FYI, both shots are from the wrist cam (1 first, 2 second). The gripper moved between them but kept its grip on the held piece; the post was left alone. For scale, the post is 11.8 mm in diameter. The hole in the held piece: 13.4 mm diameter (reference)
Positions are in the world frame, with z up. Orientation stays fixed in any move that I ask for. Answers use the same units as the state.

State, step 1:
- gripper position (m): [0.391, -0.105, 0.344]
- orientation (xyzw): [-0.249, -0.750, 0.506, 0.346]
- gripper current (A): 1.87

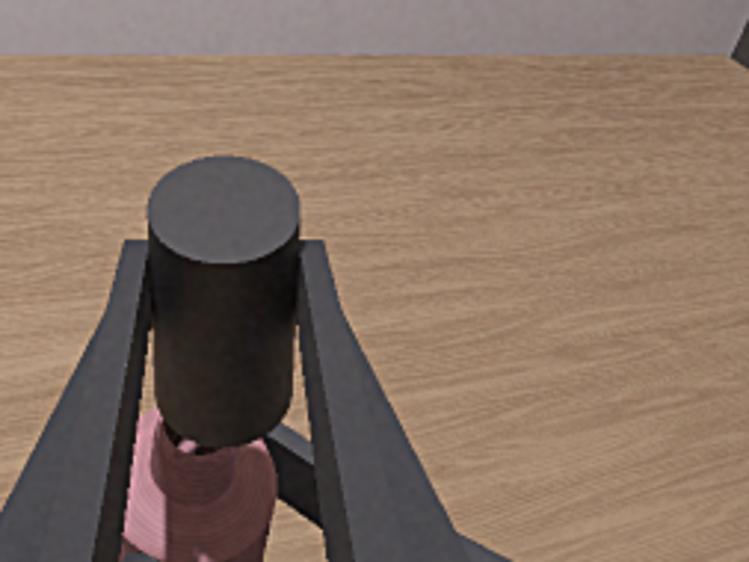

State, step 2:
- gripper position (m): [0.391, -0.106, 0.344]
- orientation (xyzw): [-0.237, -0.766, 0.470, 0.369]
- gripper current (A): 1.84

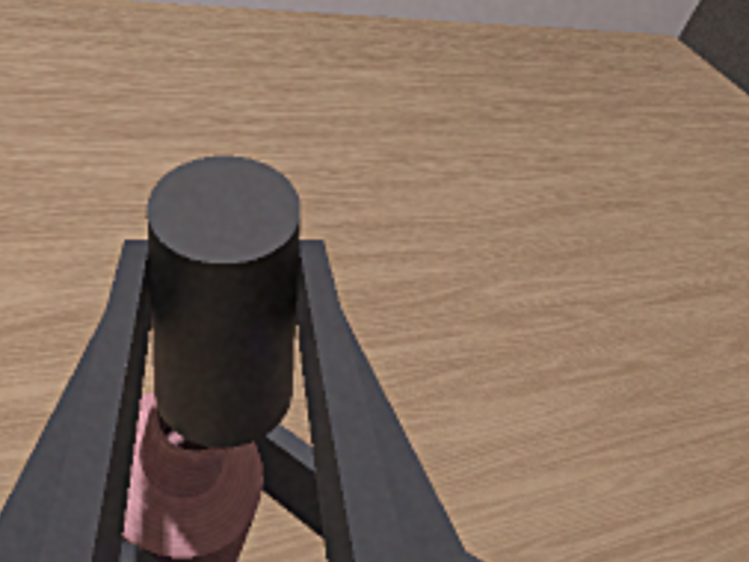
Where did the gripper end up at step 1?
[0.391, -0.105, 0.344]
